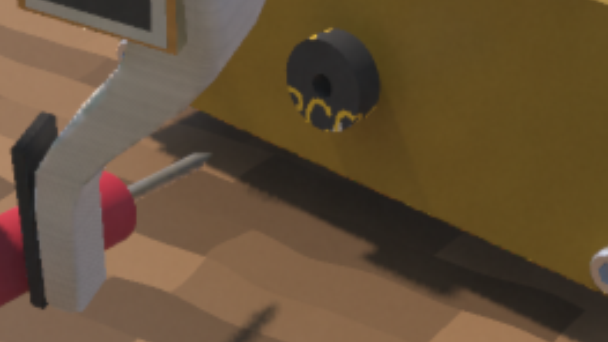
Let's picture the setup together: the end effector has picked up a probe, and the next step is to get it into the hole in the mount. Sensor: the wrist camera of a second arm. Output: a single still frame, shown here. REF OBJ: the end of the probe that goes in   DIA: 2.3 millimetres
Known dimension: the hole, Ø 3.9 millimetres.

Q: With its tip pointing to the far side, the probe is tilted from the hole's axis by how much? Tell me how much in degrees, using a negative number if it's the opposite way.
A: +12.0
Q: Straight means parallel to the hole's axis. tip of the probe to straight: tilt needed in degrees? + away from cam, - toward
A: -12.0°
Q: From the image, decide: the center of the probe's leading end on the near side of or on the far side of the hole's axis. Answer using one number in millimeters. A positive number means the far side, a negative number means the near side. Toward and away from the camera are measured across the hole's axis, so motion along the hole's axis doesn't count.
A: +8
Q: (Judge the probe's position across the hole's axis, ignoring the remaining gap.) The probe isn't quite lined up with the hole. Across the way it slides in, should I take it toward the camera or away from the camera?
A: toward
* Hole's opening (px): [322, 86]
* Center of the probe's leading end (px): [210, 154]
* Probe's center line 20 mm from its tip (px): [131, 194]
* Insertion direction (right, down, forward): [0.65, -0.45, 0.61]
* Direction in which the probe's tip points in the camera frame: [0.50, -0.42, 0.76]
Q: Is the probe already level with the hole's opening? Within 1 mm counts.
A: No
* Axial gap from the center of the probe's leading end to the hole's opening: 19 mm
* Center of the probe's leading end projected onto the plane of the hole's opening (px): [294, 113]
